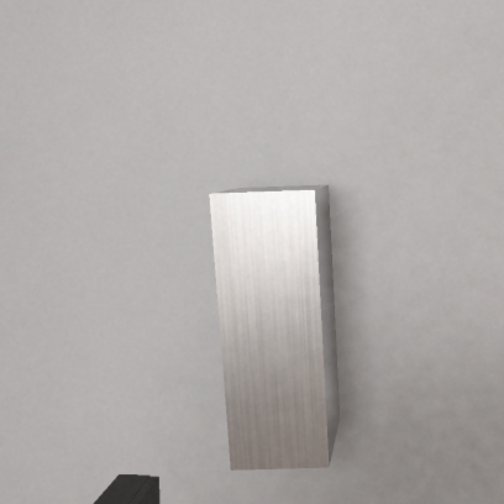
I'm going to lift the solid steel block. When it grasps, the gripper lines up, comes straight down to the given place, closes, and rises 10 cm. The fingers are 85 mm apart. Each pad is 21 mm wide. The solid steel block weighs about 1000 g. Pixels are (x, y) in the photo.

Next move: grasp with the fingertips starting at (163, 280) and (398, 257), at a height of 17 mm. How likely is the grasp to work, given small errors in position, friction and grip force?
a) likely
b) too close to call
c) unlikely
a
